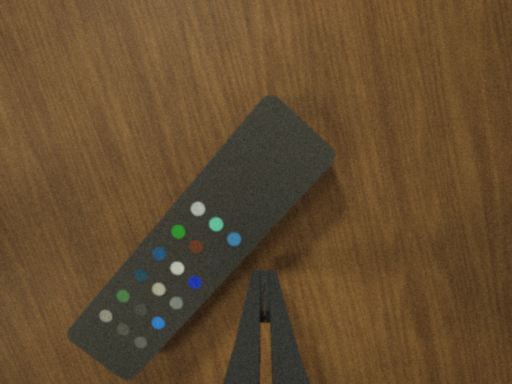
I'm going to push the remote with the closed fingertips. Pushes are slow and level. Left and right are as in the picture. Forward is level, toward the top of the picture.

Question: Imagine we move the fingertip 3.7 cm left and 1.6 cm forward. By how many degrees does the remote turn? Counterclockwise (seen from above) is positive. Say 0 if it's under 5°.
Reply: 0
